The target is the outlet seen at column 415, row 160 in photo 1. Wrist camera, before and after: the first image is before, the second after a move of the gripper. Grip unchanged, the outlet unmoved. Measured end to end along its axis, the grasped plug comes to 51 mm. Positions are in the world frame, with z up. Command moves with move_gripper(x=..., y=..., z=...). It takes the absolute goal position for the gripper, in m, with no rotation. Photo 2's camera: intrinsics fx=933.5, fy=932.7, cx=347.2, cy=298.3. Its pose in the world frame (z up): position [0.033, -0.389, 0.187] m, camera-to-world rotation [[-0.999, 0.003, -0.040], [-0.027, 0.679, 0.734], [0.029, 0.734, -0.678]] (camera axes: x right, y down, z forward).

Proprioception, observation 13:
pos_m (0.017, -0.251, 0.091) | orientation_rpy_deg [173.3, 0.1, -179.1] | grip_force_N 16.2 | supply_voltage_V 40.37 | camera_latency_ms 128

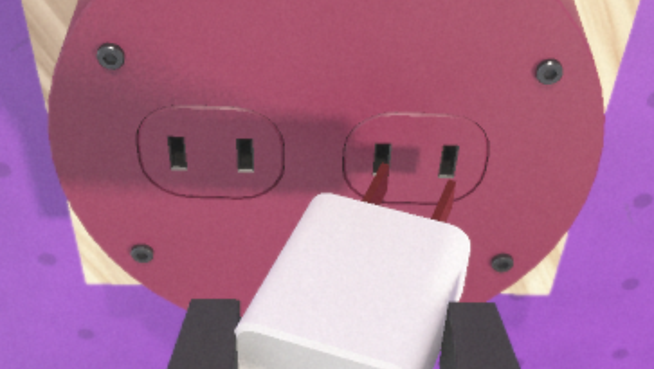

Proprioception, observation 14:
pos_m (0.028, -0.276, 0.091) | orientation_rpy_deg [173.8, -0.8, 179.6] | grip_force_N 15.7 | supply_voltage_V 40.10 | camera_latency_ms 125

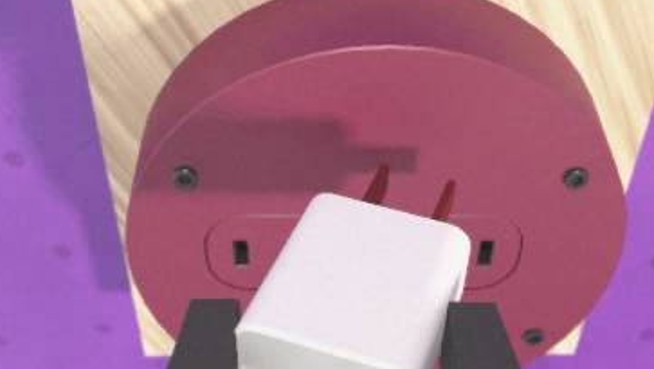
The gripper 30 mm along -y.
move_gripper(x=0.028, y=-0.306, z=0.091)
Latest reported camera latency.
125 ms
